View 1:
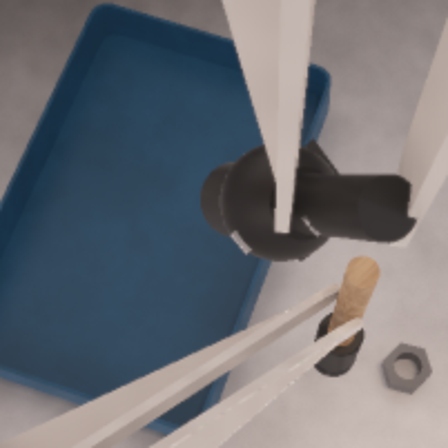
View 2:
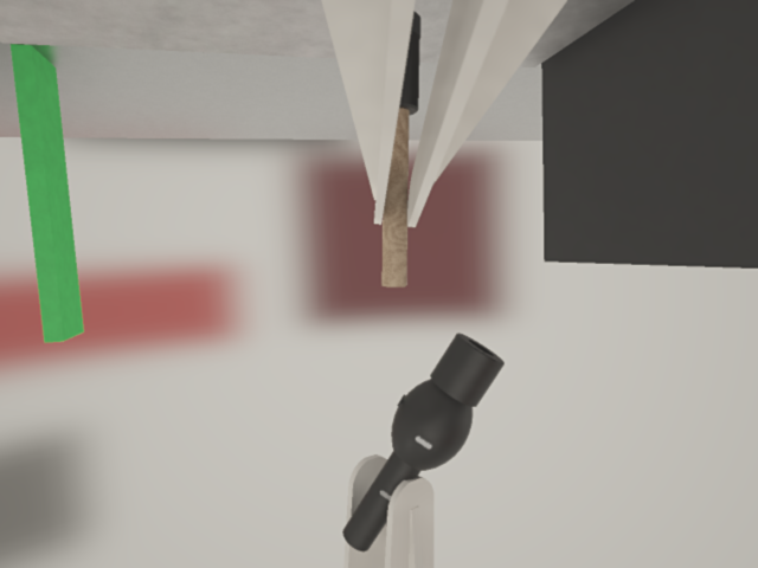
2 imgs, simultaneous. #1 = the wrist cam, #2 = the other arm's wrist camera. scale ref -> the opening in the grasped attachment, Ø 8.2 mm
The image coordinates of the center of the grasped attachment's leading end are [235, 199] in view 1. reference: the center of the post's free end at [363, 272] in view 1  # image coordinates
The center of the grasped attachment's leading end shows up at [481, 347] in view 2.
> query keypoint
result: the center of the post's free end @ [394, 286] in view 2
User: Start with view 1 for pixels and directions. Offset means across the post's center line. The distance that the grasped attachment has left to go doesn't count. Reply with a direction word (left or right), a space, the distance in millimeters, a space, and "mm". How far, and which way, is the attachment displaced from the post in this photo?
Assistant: left 29.2 mm
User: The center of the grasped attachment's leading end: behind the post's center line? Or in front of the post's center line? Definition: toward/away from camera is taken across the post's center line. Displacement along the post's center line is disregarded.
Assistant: behind
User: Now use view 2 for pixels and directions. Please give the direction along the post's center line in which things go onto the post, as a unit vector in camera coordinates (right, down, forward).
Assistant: [0.01, -1.00, -0.10]
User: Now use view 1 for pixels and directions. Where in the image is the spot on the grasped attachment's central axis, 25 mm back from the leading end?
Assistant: [277, 202]
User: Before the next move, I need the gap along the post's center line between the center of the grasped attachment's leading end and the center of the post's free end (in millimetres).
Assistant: 15.6
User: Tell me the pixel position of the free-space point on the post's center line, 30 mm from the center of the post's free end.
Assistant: [381, 221]
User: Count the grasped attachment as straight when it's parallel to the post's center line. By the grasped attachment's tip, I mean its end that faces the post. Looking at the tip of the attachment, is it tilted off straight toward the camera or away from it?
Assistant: Away
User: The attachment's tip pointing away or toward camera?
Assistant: away
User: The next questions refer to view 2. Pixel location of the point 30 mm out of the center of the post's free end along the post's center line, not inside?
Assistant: [392, 379]
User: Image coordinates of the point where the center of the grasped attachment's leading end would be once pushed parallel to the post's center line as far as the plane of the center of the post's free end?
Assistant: [482, 292]
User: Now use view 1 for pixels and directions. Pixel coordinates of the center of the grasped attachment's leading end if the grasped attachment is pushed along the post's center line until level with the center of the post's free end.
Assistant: [237, 227]
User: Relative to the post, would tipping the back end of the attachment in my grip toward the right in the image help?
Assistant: No
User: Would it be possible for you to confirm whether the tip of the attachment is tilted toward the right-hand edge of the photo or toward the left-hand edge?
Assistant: It is tilted toward the left-hand edge.
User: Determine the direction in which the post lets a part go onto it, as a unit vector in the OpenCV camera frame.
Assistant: [-0.03, 0.23, 0.97]
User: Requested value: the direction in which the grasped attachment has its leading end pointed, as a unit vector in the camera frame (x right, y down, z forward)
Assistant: [-0.35, -0.18, 0.92]
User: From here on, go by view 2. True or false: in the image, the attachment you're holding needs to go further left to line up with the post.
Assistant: True
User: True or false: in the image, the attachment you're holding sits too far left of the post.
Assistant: False
